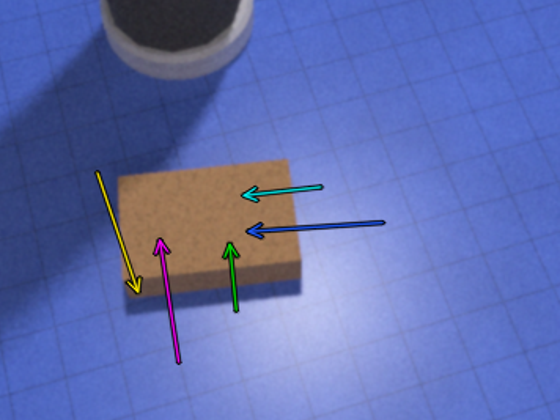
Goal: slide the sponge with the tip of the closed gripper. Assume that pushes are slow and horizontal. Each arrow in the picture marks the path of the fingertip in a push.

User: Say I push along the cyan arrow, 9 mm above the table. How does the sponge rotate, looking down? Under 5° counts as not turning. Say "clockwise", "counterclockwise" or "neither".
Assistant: counterclockwise

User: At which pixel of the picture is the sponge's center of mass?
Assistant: (209, 227)

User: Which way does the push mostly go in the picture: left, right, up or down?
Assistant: left

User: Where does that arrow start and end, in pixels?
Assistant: From (321, 187) to (243, 195)
